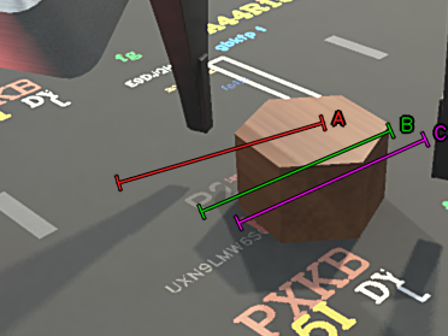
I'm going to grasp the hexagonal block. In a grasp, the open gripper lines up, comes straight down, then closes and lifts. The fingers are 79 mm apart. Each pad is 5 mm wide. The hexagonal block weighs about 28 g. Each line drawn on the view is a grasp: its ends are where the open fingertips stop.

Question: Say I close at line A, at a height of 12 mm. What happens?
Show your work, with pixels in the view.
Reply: Open fingertips: (118, 182) and (323, 122)
Way in: clear.
The fingers overlap it by 17 mm from their tips.
They only catch its edge, so the first finger pushes it aside.
Answer: A finger catches its edge, and pushes it aside.
